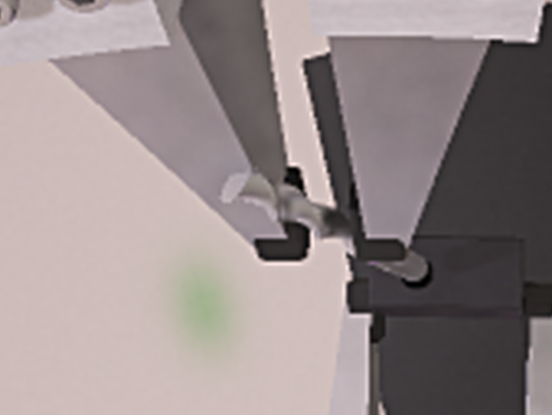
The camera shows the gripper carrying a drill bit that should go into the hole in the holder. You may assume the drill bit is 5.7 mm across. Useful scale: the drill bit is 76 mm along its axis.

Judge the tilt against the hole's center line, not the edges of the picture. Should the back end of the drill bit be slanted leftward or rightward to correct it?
It should be slanted rightward.
